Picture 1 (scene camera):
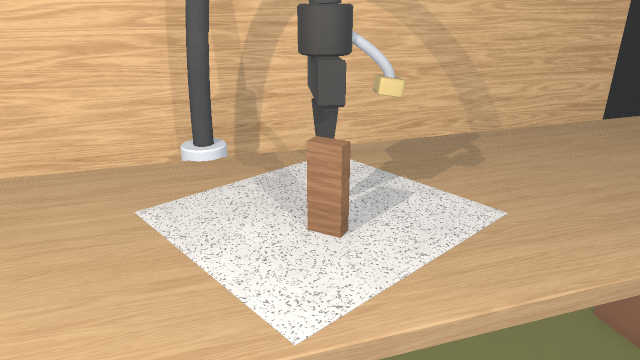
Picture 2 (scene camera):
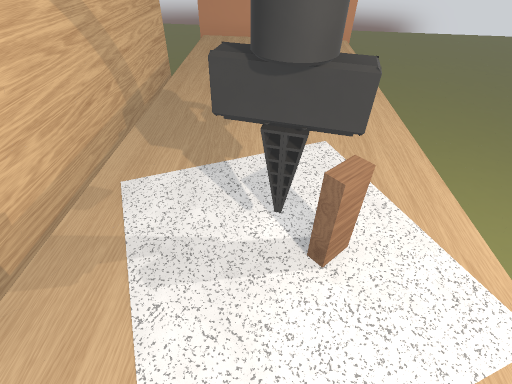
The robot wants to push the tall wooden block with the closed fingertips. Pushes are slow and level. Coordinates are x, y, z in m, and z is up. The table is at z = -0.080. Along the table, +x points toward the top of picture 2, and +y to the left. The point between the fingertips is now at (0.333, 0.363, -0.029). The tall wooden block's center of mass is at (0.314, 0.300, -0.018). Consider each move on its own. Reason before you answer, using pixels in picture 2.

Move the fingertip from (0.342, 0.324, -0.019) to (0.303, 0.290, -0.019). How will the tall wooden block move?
Center of mass: (337, 214)
Path: (311, 198) to (348, 223)
The push is 0.061 m up, and the edge of the base is 0.012 m past the center of mass.
Tipping takes table friction over about 0.2, and most tables have more.
Answer: It starts to tip over.

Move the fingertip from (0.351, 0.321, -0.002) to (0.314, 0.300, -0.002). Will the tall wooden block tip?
Center of mass: (337, 214)
Path: (315, 182) to (340, 203)
The push is 0.078 m up, and the edge of the base is 0.013 m past the center of mass.
Tipping takes table friction over about 0.2, and most tables have more.
Answer: Yes
